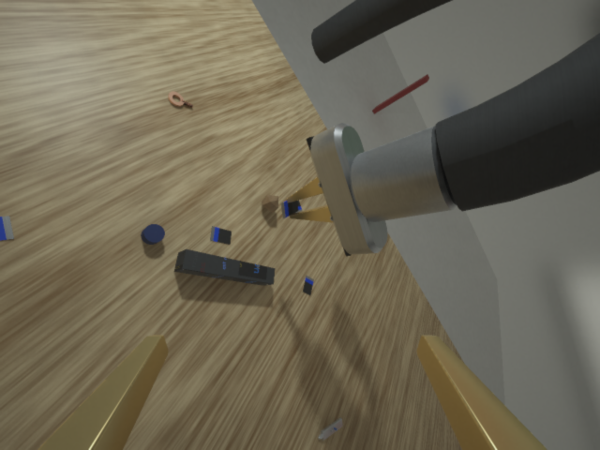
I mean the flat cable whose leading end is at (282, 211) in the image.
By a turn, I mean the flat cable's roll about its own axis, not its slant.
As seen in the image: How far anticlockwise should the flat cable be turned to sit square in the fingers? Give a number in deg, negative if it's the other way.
19.5
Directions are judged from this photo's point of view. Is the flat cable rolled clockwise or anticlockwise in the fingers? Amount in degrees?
19.5° clockwise
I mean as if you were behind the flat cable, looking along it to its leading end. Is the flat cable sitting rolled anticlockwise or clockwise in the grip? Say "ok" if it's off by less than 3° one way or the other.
anticlockwise
